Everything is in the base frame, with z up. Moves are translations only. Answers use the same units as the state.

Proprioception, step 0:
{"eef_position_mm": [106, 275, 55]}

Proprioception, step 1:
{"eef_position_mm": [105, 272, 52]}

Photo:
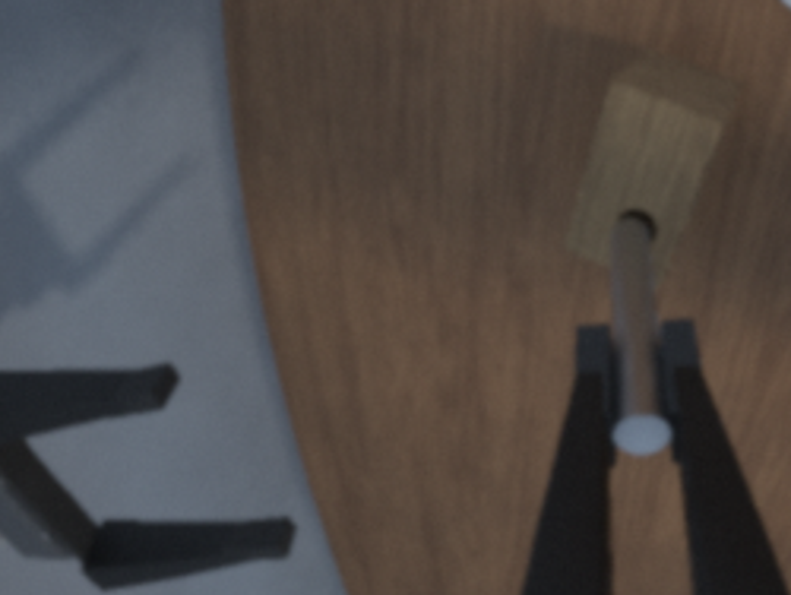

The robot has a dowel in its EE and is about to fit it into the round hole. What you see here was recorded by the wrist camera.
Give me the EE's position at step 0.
[106, 275, 55]
